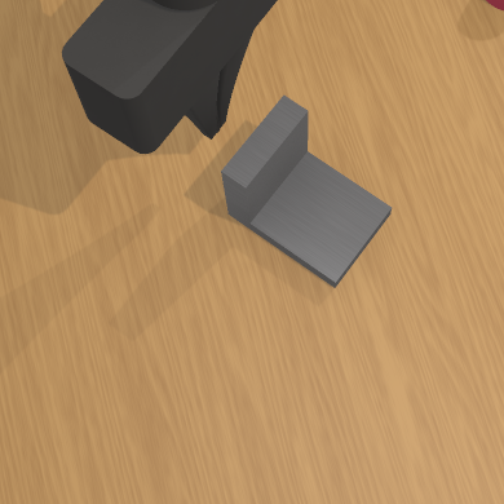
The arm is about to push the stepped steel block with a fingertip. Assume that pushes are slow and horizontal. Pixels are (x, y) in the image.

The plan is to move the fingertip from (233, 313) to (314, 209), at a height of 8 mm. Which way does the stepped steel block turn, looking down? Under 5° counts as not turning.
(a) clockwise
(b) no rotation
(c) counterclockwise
c

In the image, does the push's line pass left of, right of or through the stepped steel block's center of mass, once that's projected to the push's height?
Right of it

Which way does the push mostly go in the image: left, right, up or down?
up
